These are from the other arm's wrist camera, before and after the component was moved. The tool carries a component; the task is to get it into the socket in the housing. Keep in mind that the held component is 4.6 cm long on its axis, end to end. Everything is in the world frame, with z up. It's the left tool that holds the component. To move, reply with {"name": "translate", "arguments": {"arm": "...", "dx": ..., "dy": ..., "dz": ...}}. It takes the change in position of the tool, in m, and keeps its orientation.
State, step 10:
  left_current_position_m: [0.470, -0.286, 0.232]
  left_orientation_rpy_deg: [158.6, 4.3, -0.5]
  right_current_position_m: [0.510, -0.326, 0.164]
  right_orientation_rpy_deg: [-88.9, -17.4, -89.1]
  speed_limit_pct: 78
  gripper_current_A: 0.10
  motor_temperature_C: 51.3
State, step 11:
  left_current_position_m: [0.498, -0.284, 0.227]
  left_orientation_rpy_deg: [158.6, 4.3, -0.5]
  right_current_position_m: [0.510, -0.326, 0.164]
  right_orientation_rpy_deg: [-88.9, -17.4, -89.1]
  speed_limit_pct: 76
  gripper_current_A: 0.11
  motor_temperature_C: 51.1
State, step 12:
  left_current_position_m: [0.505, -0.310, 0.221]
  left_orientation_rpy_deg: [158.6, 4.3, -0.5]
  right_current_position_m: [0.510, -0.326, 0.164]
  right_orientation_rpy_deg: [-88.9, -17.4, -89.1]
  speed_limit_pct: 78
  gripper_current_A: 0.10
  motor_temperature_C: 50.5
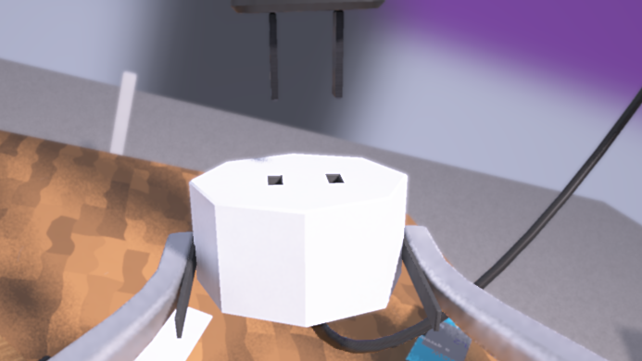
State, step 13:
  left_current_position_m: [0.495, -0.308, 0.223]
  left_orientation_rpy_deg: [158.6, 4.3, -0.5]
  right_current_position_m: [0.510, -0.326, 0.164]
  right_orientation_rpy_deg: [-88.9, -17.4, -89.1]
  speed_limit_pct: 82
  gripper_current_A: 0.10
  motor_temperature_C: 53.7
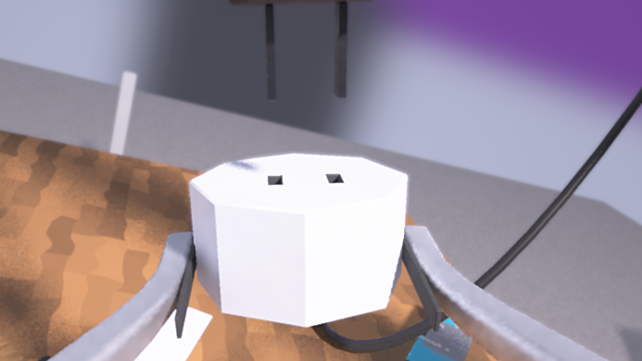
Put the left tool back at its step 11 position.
{"name": "translate", "arguments": {"arm": "left", "dx": 0.003, "dy": 0.024, "dz": 0.004}}

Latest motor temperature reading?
53.7 C
